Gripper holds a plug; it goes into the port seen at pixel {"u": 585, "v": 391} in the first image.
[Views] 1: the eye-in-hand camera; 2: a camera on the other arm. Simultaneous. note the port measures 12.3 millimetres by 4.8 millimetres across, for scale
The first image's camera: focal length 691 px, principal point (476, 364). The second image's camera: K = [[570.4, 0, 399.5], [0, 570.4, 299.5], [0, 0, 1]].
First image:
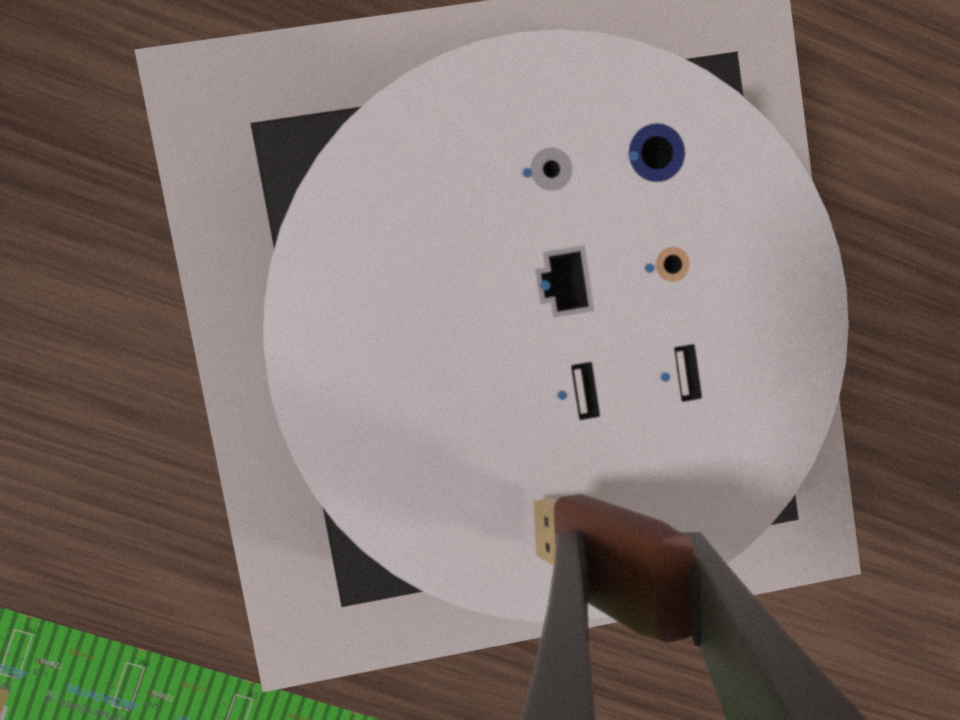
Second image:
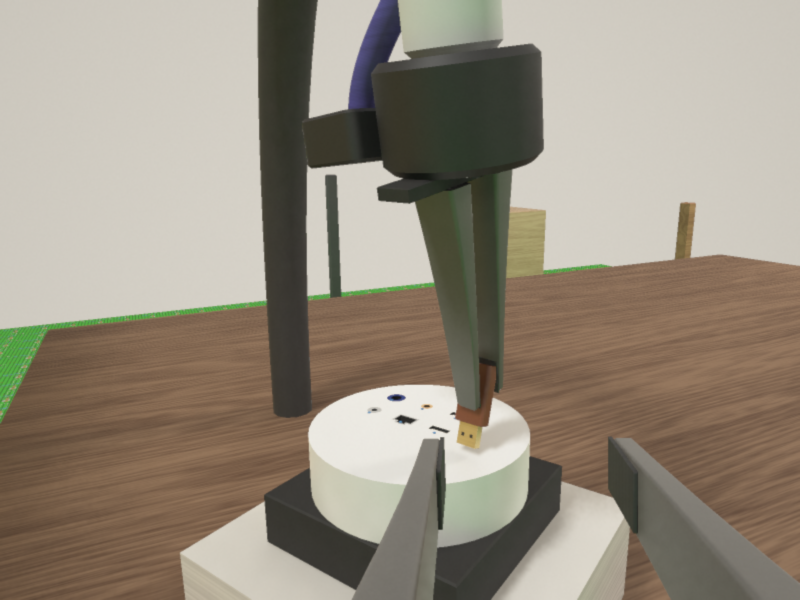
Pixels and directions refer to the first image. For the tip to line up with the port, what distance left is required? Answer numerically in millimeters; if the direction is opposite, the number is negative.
-9.6
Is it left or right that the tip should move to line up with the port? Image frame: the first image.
Right
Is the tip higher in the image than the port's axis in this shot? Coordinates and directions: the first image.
No
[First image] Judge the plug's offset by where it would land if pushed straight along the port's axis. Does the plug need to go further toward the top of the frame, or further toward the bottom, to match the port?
Further toward the top
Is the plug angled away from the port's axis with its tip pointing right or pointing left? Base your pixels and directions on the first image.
Left
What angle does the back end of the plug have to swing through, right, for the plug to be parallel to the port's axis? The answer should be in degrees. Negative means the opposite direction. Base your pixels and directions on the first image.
-18
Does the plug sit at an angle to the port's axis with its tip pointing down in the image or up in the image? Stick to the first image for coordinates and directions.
Down
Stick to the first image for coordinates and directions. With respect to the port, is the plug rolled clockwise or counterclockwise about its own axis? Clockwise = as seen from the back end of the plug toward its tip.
Clockwise
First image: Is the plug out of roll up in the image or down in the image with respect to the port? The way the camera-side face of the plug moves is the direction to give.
Up
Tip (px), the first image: (543, 526)
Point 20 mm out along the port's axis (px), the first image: (610, 402)
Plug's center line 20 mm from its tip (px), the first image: (594, 550)
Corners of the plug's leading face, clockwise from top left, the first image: (532, 500), (551, 497), (554, 553), (535, 556)
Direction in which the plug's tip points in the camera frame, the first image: [-0.38, 0.00, 0.93]
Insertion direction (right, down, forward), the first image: [-0.07, -0.07, 0.99]
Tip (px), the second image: (467, 445)
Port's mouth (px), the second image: (439, 429)
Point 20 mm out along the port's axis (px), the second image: (439, 397)
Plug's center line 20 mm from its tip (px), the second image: (473, 407)
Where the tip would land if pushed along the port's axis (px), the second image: (467, 452)
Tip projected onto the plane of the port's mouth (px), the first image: (540, 521)
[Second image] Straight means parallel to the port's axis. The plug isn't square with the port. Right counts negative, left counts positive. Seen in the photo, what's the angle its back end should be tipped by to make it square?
9°
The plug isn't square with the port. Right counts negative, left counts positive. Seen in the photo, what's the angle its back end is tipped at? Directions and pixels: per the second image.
-9°
